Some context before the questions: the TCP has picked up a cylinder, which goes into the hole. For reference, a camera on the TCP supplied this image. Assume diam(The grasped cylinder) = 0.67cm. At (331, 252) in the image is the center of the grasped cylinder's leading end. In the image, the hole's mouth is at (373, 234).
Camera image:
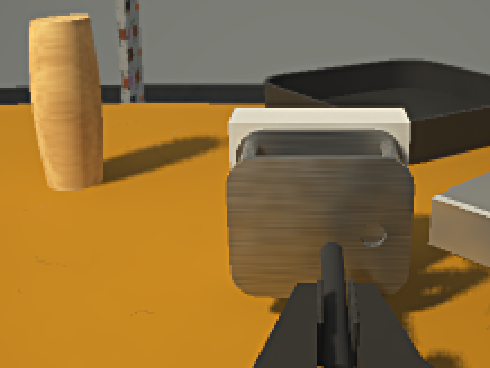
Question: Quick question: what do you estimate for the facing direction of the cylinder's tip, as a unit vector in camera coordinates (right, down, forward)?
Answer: [0.00, -0.35, 0.94]
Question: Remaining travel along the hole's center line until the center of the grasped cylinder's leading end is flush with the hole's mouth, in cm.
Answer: 0.73 cm
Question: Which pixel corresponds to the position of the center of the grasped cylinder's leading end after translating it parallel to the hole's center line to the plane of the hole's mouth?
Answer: (331, 241)
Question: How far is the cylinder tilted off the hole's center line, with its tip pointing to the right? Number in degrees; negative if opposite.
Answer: 0
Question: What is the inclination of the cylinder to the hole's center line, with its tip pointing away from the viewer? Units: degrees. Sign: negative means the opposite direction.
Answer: 0
